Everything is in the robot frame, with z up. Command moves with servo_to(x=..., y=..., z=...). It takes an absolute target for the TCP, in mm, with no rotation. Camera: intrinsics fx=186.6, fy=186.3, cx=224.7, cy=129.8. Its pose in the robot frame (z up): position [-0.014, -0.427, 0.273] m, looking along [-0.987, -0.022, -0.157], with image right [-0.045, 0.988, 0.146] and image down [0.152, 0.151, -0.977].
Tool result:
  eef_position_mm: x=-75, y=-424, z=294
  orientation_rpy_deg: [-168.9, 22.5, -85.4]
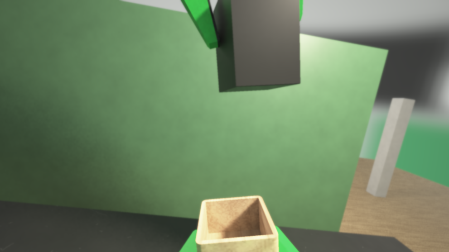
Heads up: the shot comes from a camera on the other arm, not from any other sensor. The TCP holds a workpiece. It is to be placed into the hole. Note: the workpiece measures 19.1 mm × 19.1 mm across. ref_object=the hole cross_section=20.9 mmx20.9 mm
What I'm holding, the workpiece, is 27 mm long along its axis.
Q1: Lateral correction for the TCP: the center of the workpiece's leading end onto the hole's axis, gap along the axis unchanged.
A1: servo_to(x=-72, y=-433, z=292)
